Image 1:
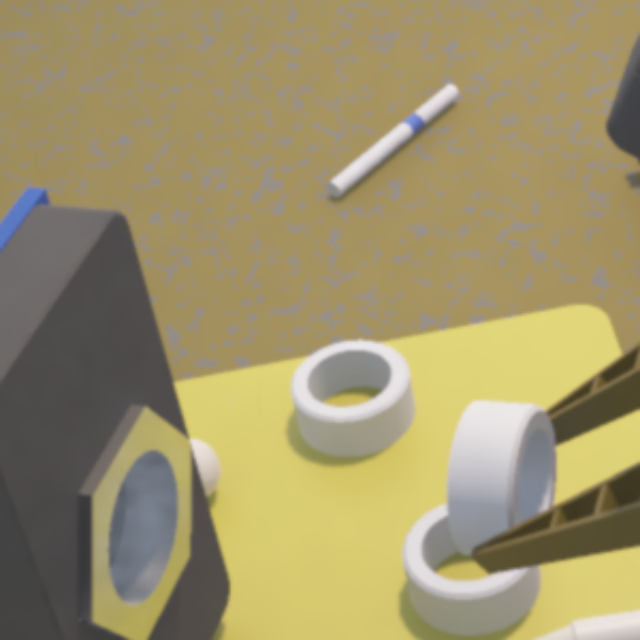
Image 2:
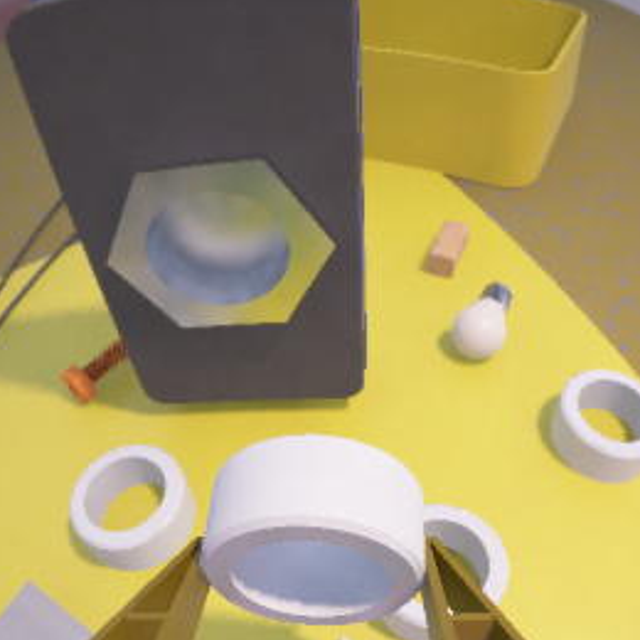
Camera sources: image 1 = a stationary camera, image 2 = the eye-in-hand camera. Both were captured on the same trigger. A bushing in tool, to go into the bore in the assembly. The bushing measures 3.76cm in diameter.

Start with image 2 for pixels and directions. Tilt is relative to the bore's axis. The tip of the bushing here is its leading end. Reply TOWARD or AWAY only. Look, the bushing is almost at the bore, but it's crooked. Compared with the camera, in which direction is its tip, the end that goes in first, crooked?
AWAY
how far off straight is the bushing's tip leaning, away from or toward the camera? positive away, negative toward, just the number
+3.2°
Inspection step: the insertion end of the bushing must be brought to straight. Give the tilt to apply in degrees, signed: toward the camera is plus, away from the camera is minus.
3.2°
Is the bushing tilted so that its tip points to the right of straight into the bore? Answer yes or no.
yes
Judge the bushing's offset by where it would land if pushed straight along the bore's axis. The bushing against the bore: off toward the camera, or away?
toward the camera
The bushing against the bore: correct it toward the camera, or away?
away
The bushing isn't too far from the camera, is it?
No, it isn't.
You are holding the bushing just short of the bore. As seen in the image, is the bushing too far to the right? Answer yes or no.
Yes
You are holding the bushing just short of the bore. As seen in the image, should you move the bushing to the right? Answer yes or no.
No
